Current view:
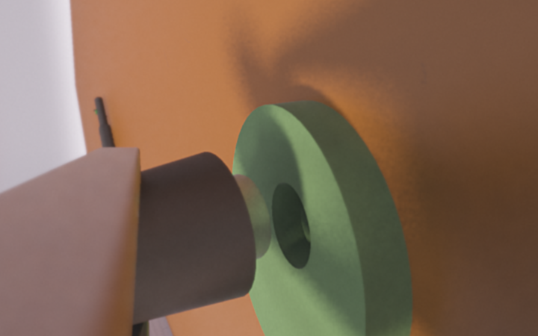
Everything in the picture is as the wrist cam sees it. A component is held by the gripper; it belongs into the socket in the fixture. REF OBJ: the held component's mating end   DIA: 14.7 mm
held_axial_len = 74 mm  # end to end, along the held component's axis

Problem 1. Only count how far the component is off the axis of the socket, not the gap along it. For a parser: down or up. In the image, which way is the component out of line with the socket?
up

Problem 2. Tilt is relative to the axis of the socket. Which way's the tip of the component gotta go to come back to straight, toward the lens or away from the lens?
Toward

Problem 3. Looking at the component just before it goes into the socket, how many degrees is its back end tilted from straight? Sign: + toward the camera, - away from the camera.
+6°

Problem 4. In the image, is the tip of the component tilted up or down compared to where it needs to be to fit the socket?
up

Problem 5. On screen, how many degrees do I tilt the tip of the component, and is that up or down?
5°, down

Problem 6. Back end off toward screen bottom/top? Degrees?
Toward screen bottom, 5°
